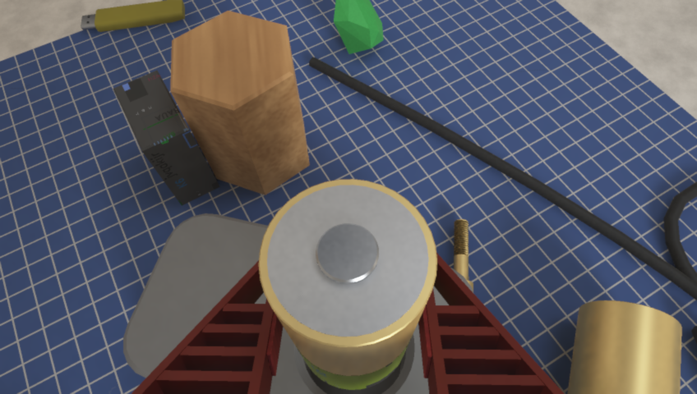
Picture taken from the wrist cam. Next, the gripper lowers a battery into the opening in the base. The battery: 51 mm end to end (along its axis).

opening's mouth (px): (354, 343)
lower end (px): (352, 331)
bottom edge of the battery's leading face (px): (353, 389)
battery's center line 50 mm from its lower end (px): (347, 254)
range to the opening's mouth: 12.8 cm
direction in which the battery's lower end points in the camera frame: [0.02, 0.48, 0.88]

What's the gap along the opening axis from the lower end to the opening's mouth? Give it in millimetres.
Can't tell exactly from nearly end-on: probably 9 to 23 mm. A look from the side would help.
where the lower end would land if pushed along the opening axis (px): (353, 341)

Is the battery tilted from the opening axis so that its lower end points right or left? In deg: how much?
0.0°

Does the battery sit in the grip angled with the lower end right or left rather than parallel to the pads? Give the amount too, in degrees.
0.0°

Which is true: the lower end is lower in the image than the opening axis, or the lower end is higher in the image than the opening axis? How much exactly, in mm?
higher, 1 mm

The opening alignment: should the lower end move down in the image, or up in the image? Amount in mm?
down, 1 mm

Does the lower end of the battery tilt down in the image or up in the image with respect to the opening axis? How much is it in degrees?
0.0°
